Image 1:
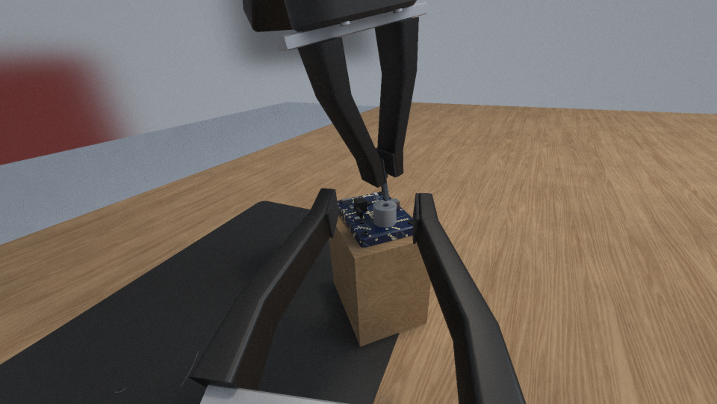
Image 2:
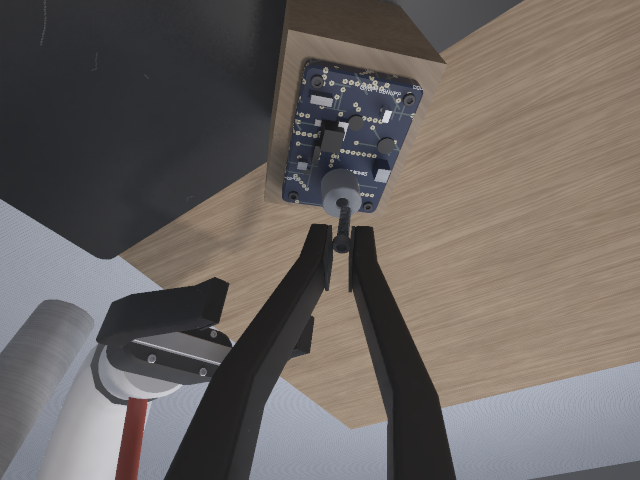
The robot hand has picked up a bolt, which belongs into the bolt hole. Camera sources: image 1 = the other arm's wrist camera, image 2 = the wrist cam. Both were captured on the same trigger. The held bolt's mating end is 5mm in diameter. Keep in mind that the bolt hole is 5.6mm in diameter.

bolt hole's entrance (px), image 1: (384, 204)
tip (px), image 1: (386, 199)
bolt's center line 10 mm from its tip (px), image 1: (384, 188)
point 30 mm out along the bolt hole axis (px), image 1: (384, 167)
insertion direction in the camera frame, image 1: [0.04, 0.89, 0.46]
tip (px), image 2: (345, 210)
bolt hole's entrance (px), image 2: (342, 203)
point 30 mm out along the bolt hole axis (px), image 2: (349, 250)
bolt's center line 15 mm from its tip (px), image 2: (343, 233)
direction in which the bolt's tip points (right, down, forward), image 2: [0.13, -0.71, 0.70]
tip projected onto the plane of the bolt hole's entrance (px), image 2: (344, 204)
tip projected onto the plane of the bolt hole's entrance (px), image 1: (386, 204)
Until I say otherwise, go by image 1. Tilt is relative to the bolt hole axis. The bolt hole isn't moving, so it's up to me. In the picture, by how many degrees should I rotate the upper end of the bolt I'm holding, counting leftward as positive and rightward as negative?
-7°
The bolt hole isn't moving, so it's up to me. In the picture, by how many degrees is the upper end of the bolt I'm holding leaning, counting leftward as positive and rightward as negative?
7°
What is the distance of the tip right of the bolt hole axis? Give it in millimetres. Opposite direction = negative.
+1
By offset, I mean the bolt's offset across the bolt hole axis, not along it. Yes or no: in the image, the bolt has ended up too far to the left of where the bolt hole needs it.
No
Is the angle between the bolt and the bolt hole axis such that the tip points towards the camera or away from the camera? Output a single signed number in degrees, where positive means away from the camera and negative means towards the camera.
+7
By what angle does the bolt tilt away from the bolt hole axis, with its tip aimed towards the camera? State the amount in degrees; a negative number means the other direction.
-7
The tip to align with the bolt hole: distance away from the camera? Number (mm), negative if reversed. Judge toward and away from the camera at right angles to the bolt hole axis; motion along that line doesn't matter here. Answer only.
-1
